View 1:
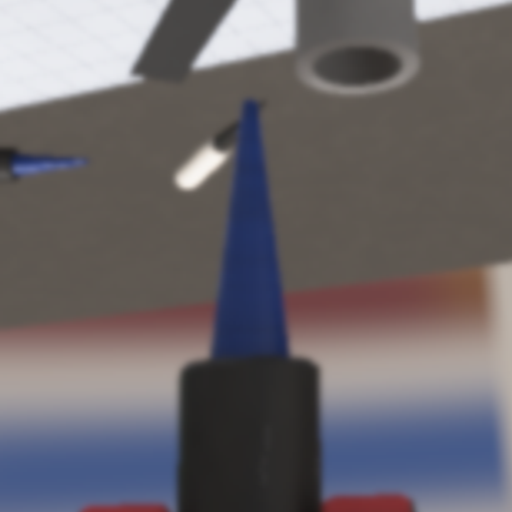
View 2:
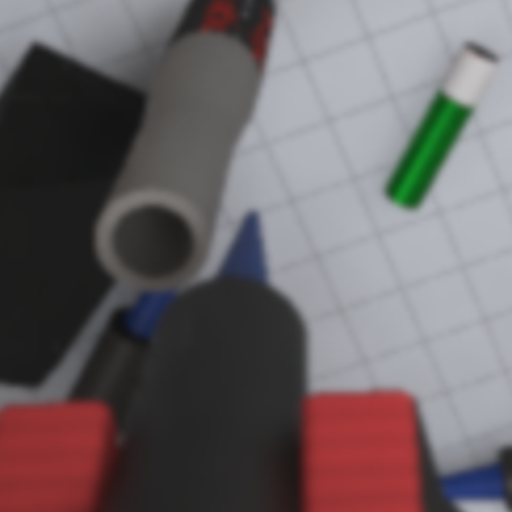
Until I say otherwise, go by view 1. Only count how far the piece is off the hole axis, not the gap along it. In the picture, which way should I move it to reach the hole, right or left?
right

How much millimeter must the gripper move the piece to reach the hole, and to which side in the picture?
15 mm to the right

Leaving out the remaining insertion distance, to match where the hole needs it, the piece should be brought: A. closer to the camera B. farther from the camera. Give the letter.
A

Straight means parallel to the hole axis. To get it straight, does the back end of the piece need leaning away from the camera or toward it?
Toward the camera

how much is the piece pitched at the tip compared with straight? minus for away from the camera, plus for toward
+3°
